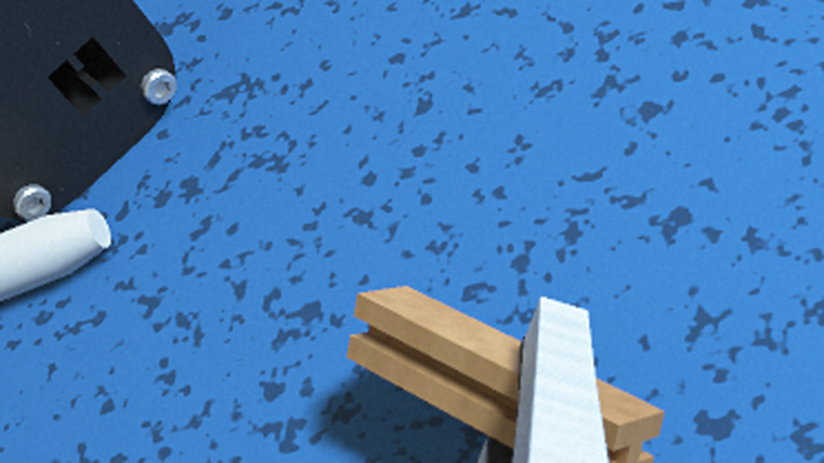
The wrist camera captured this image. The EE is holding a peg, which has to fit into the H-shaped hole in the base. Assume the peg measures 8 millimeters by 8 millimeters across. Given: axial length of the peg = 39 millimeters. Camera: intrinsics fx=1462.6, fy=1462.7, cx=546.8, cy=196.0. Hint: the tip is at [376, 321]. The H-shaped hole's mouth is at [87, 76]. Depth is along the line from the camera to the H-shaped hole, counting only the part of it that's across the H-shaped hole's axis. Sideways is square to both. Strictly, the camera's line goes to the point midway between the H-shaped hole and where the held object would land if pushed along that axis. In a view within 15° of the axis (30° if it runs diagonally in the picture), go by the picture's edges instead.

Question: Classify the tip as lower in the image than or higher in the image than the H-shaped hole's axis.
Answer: lower

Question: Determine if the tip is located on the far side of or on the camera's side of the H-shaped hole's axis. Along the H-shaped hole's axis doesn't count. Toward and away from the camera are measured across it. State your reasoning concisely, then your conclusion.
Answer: Tip at [376, 321], H-shaped hole at [87, 76]
Gap along the axis ≈ 76.6 mm
Pushed straight in, it lands at [86, 93]
Its miss has a component of 9.5 px away from the camera
Scale that way ≈ 5.73 px/mm
Offset = 9.5 / 5.73 = 1.7 mm
=> far side

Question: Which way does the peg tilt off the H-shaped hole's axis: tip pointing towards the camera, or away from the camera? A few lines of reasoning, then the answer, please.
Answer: If it were straight, the peg would be seen about 47° from end-on
It's seen about 50° from end-on
Its back end leans 50 - 47 = 3° away from the camera, so its tip points towards the camera
=> towards

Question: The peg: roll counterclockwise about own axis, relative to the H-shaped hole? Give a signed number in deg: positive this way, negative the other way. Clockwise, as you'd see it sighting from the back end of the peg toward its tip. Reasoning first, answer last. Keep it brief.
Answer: Across its tip, its midline runs from [371, 352] to [382, 289]
Matched to the H-shaped hole, that would run from [356, 347] to [397, 295]
So it's rolled about 42° counterclockwise
=> 42

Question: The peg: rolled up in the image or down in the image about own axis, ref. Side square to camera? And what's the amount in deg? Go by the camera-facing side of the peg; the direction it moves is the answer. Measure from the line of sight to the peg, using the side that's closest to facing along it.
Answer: down, 26 degrees

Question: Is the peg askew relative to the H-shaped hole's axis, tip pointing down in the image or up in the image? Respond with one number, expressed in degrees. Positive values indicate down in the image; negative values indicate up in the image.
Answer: 8

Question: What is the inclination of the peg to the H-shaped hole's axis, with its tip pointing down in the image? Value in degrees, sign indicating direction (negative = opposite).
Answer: 8
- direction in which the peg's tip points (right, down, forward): [-0.75, -0.30, 0.59]
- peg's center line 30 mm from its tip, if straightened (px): [541, 450]
